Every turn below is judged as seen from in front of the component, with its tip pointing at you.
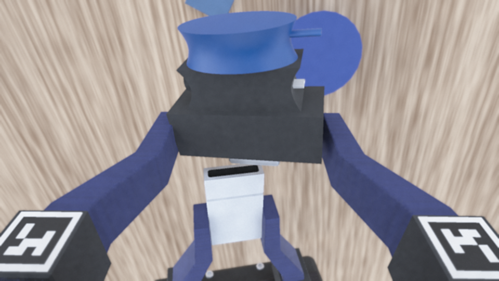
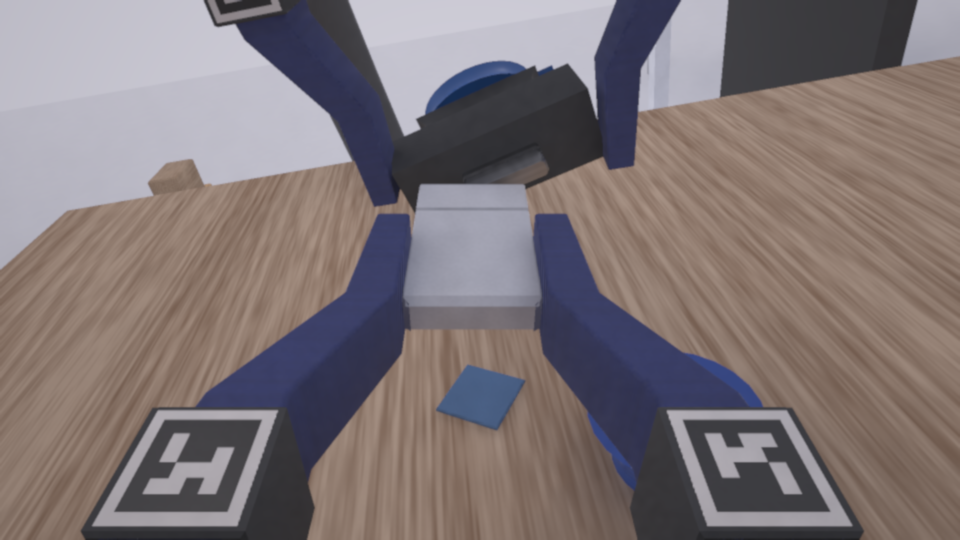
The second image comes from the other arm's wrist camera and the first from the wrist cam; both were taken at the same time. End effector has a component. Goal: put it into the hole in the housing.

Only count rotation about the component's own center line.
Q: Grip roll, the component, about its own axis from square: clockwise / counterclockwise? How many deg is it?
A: Counterclockwise, 12°
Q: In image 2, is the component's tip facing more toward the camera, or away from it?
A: Toward
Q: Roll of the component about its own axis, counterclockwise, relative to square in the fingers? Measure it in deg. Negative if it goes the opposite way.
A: 12
